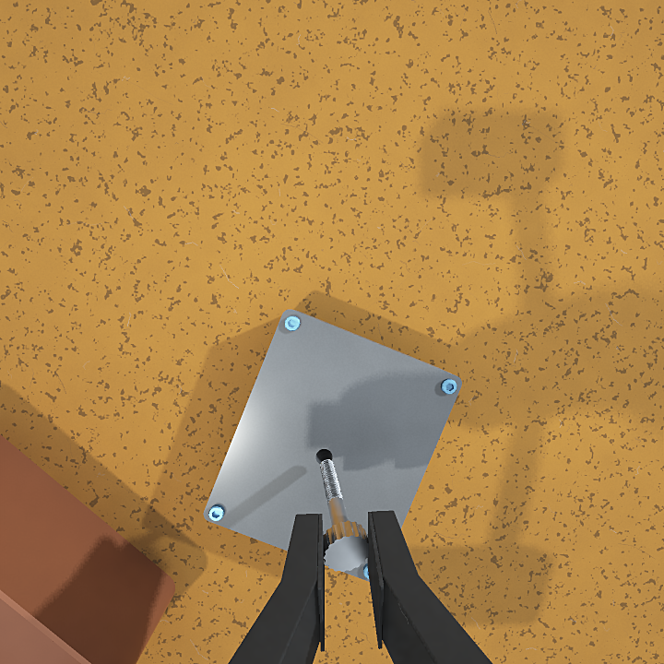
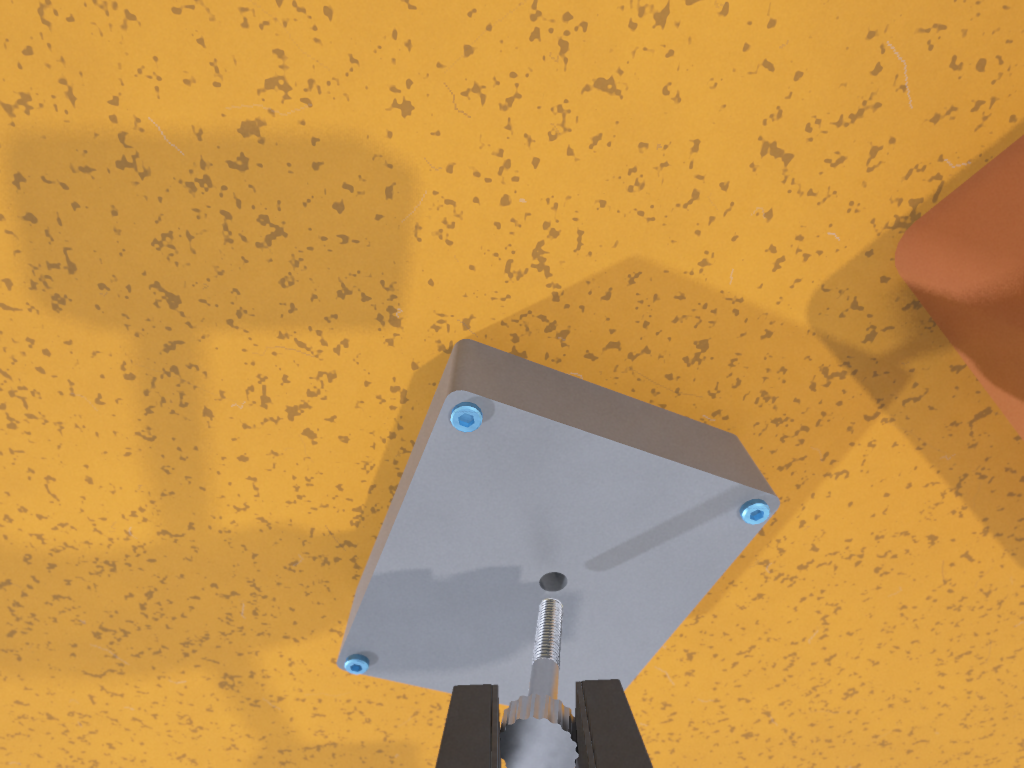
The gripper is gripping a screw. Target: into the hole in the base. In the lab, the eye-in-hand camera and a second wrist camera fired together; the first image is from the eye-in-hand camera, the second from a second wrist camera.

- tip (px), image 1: (326, 465)
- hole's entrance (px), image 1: (324, 457)
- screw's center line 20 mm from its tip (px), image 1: (335, 503)
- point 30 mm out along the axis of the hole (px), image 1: (323, 495)
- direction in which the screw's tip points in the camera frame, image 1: [-0.17, -0.30, 0.94]
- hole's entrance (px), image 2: (553, 581)
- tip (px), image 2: (551, 607)
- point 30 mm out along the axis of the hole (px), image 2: (566, 698)
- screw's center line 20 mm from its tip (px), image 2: (545, 669)
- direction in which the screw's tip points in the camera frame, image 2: [0.13, -0.24, 0.96]
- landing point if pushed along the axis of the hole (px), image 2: (548, 582)
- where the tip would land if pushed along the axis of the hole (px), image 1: (326, 456)
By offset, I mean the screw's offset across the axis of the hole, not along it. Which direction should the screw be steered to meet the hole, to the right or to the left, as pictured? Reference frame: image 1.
It should be steered to the left.
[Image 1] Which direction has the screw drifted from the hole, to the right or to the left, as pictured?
It has drifted to the right.
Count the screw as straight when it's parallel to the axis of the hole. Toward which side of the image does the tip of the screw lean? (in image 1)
Left
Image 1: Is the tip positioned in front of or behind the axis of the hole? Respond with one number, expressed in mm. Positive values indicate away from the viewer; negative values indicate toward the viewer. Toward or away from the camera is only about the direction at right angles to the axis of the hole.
-0.1
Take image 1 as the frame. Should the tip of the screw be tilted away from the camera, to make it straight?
Yes
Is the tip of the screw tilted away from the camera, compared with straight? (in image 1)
No
